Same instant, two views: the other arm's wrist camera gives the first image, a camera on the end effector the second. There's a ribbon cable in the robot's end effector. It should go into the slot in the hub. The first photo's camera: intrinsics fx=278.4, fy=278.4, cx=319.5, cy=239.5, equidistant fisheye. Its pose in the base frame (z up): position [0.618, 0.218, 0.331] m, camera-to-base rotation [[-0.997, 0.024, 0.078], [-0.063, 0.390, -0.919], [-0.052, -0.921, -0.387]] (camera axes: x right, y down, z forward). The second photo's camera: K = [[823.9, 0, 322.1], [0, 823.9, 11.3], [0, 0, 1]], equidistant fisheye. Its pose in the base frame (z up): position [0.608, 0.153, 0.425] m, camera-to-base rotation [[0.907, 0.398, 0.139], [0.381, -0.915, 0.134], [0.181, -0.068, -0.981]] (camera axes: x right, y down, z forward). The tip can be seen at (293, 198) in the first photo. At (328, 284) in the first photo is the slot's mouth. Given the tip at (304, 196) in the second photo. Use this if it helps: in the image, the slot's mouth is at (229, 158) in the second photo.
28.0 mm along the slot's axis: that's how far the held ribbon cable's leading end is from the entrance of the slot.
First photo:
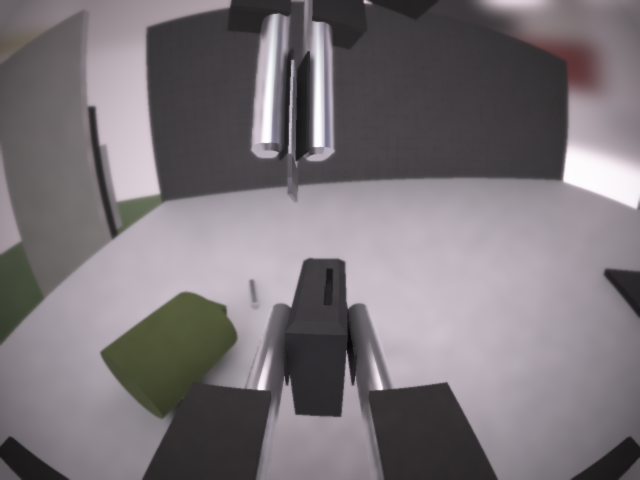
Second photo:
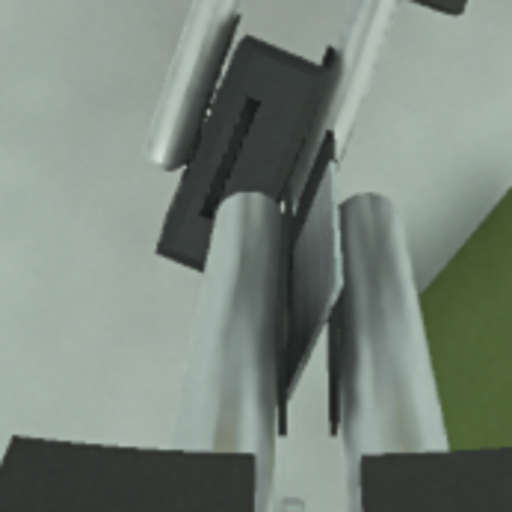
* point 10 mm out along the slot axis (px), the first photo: (329, 256)
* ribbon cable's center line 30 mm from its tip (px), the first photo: (294, 100)
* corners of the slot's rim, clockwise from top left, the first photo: (327, 267), (332, 268), (331, 304), (324, 304)
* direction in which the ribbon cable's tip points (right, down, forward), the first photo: [0.00, 1.00, 0.04]
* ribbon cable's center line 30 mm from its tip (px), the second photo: (303, 322)
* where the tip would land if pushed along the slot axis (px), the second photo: (285, 172)
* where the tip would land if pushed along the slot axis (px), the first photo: (297, 285)
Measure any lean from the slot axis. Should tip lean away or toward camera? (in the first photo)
away
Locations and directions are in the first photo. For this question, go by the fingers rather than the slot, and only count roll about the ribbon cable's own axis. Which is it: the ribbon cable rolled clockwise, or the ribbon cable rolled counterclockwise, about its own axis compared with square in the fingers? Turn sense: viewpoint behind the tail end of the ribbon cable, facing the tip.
clockwise
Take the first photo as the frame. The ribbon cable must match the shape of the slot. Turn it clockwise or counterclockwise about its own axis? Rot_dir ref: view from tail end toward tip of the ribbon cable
clockwise
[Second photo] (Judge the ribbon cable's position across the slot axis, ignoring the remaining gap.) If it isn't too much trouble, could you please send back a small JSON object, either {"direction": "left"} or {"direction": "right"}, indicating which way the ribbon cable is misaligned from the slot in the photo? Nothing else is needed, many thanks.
{"direction": "right"}
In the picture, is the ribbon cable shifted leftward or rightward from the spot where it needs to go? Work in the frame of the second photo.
It's shifted rightward.
